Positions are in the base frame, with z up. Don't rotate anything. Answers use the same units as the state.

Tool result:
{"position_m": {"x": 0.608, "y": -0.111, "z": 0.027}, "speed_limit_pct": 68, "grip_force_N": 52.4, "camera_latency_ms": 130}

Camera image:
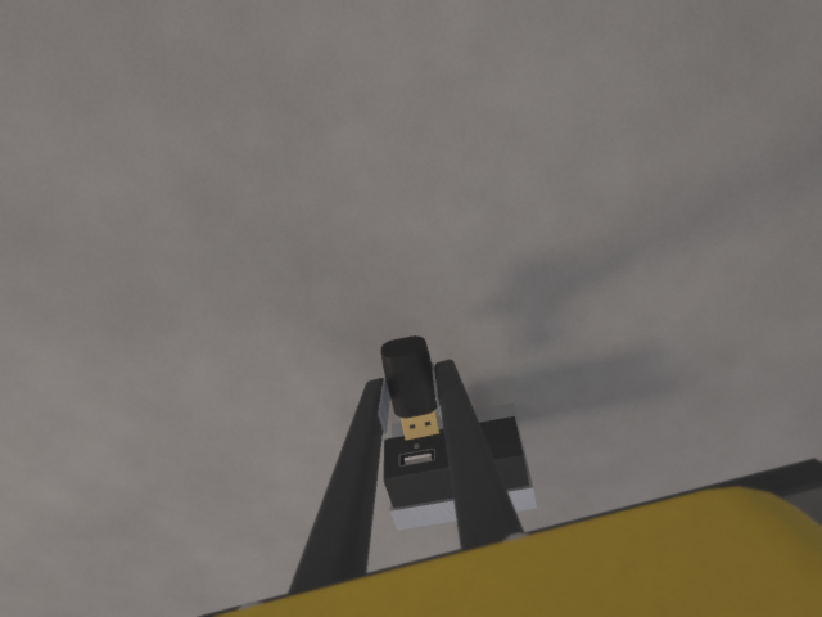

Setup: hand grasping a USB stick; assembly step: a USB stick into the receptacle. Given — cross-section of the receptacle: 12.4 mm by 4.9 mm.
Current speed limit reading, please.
68%
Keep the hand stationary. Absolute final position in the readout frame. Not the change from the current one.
{"x": 0.608, "y": -0.111, "z": 0.027}
